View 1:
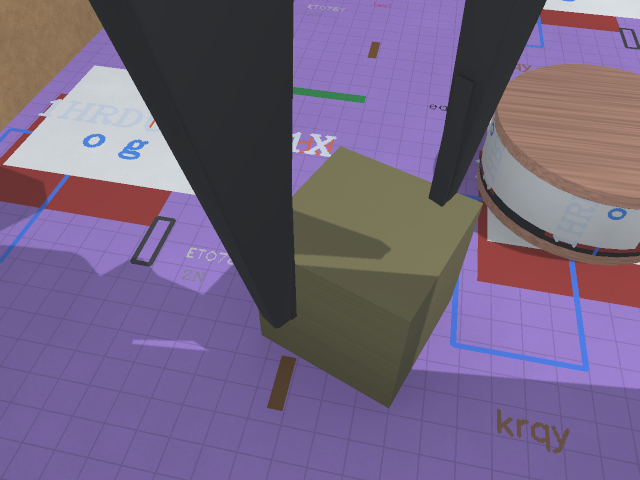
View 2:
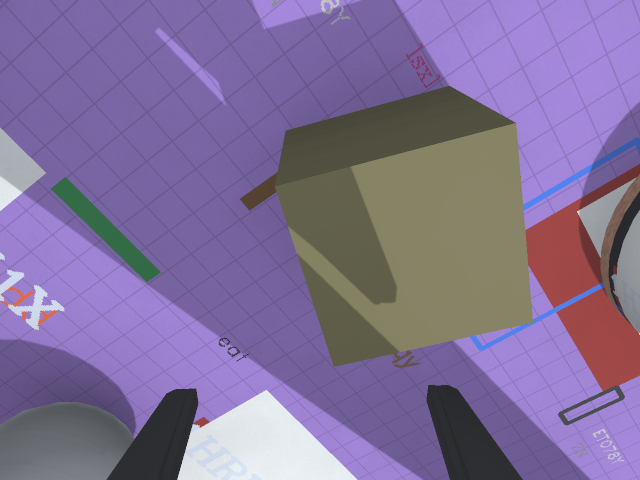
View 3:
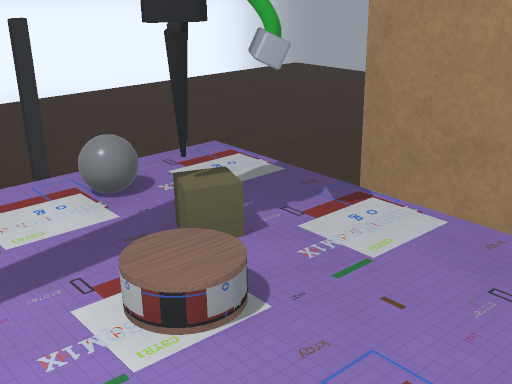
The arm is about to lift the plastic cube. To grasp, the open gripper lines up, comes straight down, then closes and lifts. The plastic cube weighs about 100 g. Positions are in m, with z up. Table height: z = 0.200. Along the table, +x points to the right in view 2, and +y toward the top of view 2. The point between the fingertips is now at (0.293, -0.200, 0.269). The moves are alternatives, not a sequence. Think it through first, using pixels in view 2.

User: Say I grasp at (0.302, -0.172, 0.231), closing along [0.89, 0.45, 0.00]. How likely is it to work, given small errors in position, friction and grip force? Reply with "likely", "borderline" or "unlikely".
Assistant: Open fingertips: (268, 232) and (436, 152)
Their height above the table: 0.031 m
Way in: a finger hits the plastic cube at (458, 164).
Answer: unlikely

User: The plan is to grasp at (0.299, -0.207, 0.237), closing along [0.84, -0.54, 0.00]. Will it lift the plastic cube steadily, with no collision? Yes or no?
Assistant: Open fingertips: (258, 287) and (400, 361)
Their height above the table: 0.037 m
Way in: clear.
The fingers overlap it by 0.012 m from their tips.
They only catch its edge, so the first finger pushes it aside.
Answer: No
